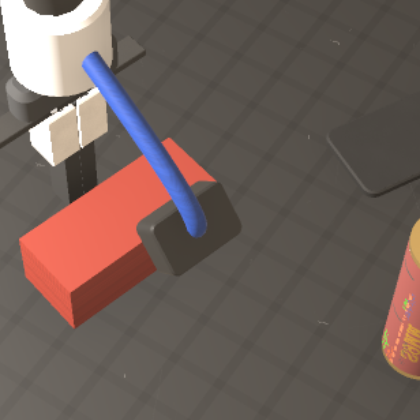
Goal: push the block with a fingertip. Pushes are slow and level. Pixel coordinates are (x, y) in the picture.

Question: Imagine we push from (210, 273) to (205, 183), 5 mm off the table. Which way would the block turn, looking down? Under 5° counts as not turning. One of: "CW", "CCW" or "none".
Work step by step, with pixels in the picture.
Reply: In the picture, it goes mostly up.
The center of mass is at (122, 231). Projected to the push's height, it's at (123, 246).
The push's line passes right of the center of mass.
Pushing up, right of the center of mass, turns it counterclockwise.
Answer: CCW
